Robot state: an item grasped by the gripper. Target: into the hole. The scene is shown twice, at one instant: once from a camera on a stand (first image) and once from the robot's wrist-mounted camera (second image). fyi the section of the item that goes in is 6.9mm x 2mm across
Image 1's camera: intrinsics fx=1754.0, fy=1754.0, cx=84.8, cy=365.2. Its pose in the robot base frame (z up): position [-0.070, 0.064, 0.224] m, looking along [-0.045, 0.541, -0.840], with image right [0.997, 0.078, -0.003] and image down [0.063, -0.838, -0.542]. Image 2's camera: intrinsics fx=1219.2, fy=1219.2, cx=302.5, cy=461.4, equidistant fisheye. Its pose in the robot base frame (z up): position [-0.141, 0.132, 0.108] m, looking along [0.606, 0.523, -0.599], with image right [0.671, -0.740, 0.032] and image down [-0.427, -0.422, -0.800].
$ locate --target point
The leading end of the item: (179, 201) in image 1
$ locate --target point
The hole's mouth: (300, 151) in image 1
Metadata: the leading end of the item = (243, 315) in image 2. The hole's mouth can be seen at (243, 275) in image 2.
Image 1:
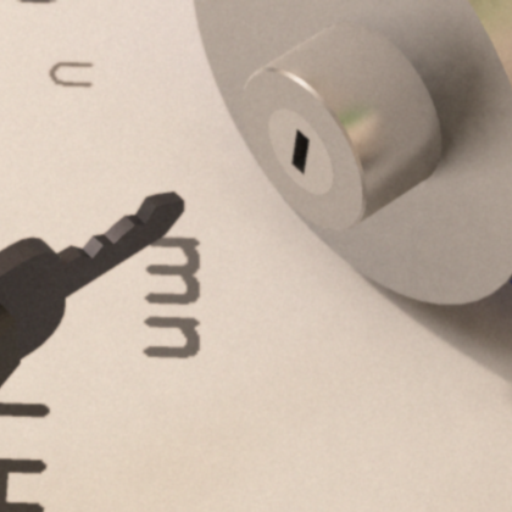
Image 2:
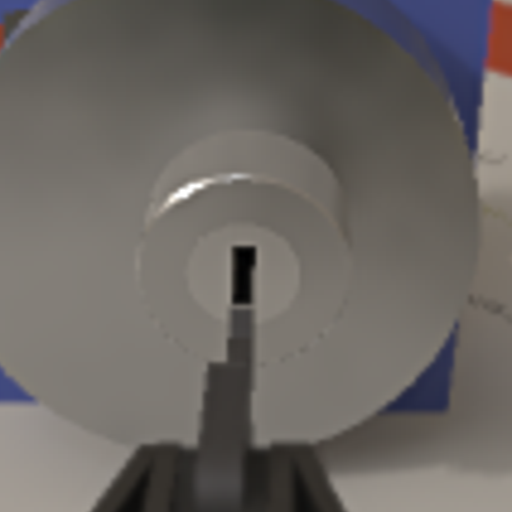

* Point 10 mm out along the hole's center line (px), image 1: (243, 188)
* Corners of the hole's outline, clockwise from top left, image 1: (297, 128), (309, 139), (304, 175), (291, 163)
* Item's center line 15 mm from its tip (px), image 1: (85, 260)
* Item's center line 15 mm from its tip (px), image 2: (236, 404)
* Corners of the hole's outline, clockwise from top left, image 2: (232, 246), (255, 246), (254, 304), (232, 303)
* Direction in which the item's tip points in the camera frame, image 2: [0.00, -0.60, 0.80]
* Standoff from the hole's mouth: 22 mm
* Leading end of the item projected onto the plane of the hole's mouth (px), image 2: (252, 215)
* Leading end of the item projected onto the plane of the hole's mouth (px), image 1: (311, 118)
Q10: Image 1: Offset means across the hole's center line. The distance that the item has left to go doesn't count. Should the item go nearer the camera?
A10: No
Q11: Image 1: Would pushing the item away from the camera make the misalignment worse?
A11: No
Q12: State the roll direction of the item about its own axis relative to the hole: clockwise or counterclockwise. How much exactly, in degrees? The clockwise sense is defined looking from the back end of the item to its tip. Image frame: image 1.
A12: 1.8 deg counterclockwise
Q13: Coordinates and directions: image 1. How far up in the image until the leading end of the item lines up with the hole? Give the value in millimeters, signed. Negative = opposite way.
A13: -3
